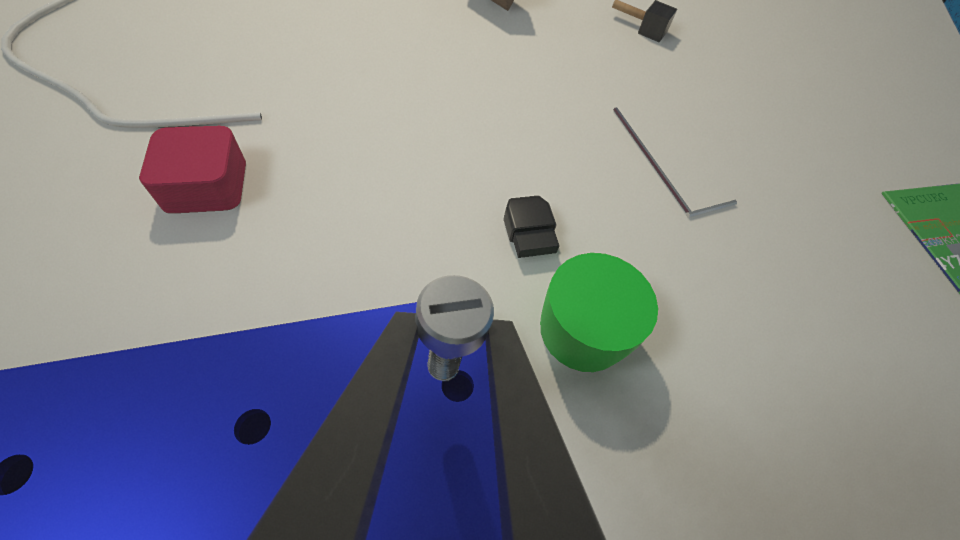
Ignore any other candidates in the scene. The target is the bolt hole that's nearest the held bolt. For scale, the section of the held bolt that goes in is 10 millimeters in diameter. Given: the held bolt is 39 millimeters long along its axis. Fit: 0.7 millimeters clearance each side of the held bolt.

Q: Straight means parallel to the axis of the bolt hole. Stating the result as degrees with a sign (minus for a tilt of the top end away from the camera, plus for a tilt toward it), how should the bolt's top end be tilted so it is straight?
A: +2°

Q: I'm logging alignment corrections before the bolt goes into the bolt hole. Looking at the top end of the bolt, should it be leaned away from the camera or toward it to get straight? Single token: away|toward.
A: toward

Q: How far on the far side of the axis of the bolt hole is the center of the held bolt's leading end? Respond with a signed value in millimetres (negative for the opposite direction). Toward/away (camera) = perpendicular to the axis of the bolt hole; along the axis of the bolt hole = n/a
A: -1

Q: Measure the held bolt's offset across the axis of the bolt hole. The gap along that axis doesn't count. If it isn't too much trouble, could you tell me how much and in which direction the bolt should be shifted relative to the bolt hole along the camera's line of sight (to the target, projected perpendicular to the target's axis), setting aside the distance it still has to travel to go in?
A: 1 mm away from the camera

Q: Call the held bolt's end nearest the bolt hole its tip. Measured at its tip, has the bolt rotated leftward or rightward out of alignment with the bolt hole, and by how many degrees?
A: Leftward, 3°

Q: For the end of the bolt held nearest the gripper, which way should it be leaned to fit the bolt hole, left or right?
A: left

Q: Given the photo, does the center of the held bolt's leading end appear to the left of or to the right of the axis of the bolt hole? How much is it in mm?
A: 5 mm left

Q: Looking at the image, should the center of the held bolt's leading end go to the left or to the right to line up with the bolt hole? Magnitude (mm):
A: 5 mm right
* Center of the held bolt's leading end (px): [443, 366]
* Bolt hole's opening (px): [457, 385]
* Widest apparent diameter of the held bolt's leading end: 31 px
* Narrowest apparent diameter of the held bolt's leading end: 29 px
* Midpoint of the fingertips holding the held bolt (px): [453, 324]
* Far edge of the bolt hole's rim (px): [459, 370]
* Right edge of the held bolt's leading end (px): [458, 367]
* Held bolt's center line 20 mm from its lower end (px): [449, 338]
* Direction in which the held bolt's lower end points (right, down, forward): [-0.14, 0.54, 0.83]
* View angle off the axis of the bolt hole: 18°
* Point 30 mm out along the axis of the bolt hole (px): [462, 354]
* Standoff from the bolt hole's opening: 22 mm
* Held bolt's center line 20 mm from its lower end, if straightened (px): [444, 340]
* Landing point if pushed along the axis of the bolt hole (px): [442, 388]
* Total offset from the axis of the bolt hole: 5 mm
